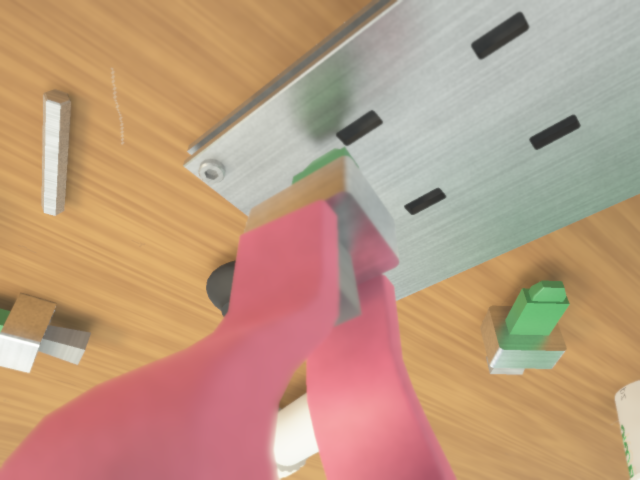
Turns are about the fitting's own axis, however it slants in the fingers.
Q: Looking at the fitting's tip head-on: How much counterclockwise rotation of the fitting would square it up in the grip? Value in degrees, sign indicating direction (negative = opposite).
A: +3
